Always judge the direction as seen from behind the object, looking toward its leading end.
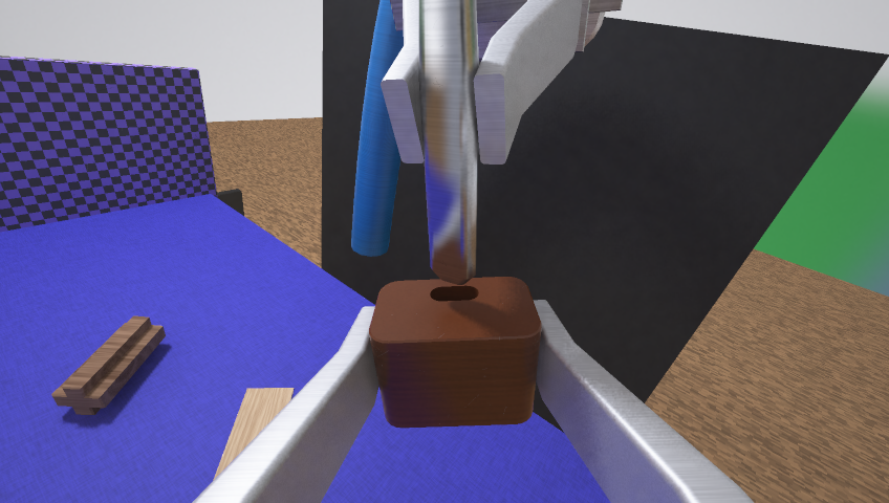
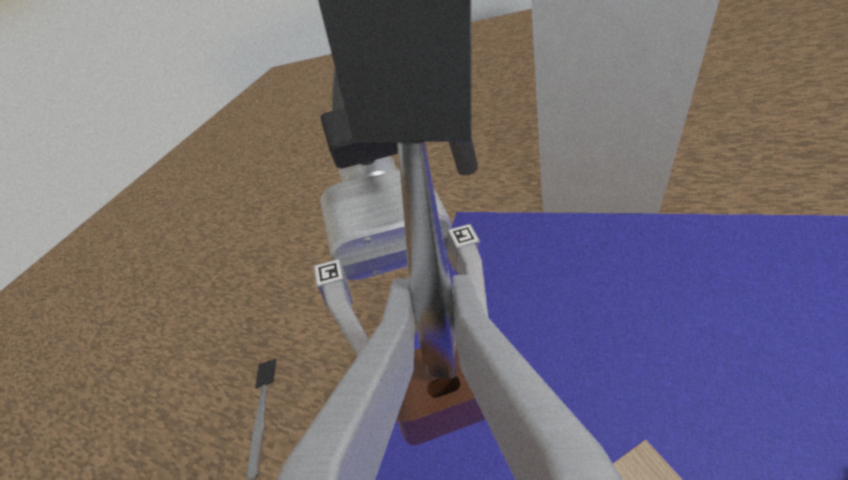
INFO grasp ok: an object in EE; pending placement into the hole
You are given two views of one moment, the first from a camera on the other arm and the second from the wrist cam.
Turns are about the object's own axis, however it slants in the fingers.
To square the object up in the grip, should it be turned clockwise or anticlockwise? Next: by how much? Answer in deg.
Anticlockwise, 13 degrees
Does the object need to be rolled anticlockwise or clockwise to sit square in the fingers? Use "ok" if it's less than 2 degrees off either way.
Anticlockwise
